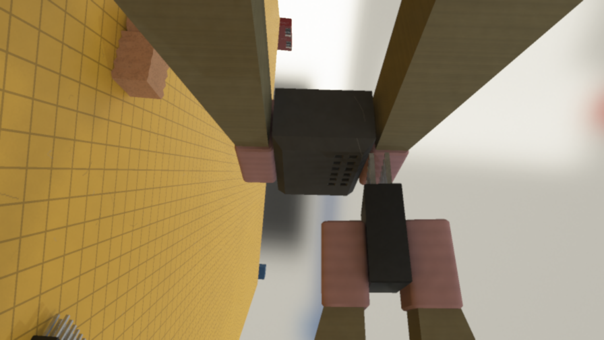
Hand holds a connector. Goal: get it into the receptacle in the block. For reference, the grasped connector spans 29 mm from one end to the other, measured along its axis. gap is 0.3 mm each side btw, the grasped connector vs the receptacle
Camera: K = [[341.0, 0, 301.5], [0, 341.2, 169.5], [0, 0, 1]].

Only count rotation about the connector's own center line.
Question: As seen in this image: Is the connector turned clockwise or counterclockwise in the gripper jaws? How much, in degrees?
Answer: 0°
